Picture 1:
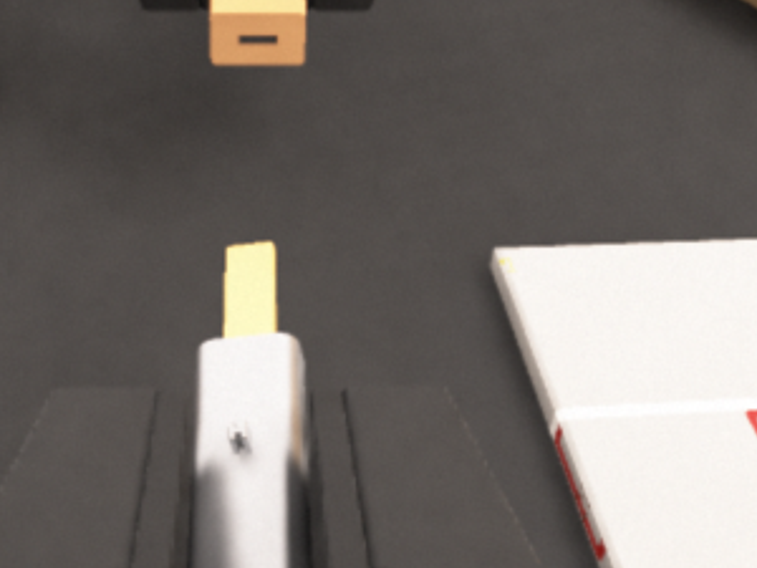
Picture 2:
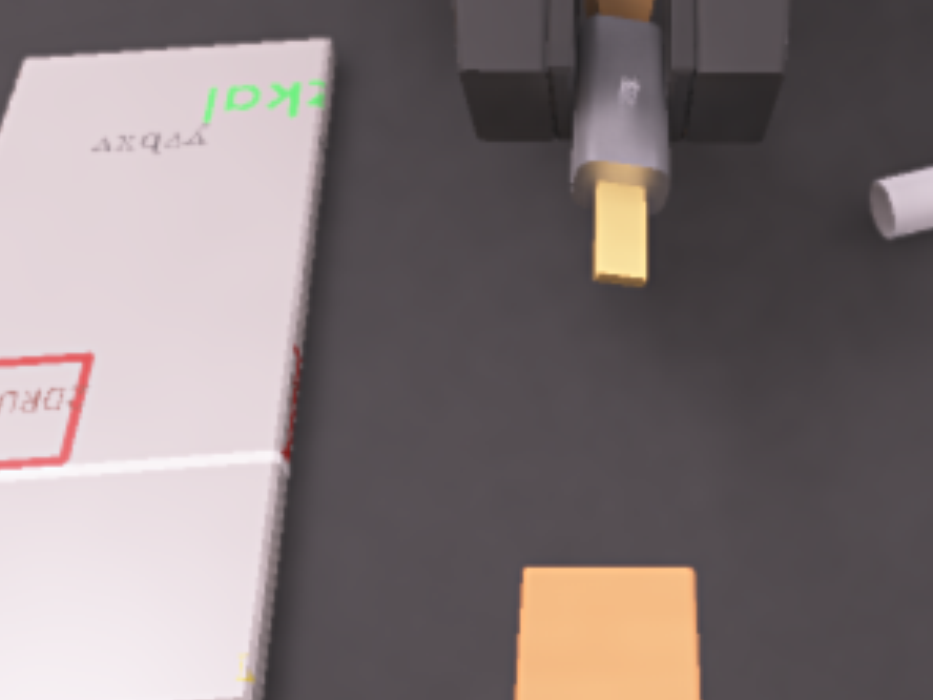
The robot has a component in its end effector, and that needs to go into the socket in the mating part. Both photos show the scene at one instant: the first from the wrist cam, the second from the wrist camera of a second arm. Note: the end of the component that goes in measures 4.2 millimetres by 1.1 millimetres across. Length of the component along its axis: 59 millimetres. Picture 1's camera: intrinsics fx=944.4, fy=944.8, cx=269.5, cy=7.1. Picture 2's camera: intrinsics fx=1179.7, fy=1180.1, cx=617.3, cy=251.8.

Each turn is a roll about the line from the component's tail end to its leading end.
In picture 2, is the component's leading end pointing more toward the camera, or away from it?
Toward
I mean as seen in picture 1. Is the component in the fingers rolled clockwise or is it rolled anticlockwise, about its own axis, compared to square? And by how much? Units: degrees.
Anticlockwise, 10°
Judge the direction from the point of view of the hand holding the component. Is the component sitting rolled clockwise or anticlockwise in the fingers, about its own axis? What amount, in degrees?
Anticlockwise, 10°
